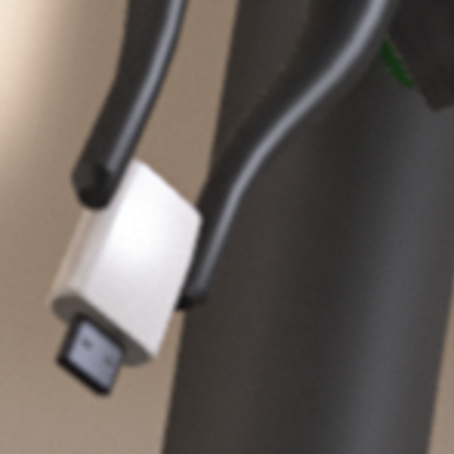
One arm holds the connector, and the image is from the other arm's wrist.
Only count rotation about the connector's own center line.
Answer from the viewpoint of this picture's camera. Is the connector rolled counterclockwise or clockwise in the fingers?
counterclockwise
